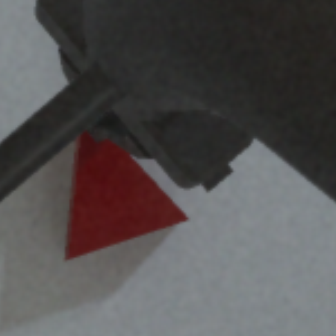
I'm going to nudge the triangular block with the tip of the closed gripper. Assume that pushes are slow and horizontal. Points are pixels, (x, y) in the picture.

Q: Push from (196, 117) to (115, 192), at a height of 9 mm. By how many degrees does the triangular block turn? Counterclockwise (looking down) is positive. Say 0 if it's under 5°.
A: 0
